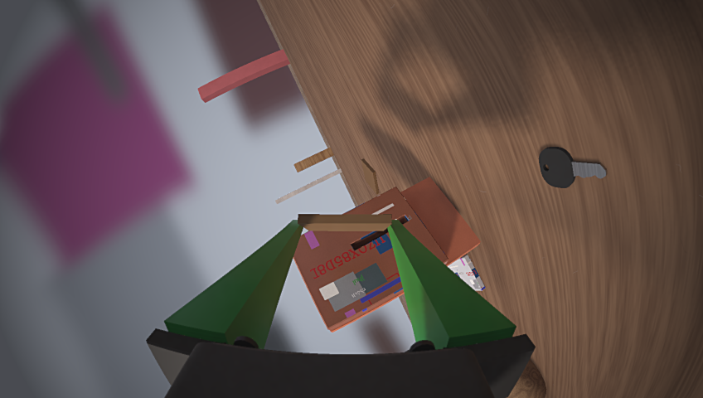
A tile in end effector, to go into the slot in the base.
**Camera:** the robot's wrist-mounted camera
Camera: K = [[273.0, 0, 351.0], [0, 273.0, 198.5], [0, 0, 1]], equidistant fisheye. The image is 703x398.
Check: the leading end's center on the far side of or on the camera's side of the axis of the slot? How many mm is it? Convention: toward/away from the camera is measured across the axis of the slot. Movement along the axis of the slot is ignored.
11 mm to the camera's side
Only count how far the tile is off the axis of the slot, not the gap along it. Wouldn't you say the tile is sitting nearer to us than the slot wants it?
Yes
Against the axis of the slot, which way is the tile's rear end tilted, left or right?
right
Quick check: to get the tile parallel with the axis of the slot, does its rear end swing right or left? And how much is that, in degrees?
3° left
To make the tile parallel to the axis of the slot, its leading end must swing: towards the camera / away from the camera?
towards
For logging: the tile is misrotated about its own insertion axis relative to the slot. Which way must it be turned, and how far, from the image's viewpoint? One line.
counterclockwise 29 degrees
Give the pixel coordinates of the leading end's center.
(346, 227)
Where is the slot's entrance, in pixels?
(380, 232)
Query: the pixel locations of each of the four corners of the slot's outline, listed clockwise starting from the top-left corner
(350, 243), (404, 214), (408, 220), (354, 250)
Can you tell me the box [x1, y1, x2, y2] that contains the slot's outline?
[350, 214, 408, 250]
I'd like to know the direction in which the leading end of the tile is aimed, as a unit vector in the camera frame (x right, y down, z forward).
[0.00, 0.21, 0.98]
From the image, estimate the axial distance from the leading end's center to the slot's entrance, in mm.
39
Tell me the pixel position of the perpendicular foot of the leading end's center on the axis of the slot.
(380, 209)
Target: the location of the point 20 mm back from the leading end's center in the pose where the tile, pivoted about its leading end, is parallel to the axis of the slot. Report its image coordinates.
(342, 213)
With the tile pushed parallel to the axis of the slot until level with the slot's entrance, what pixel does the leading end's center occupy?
(351, 247)
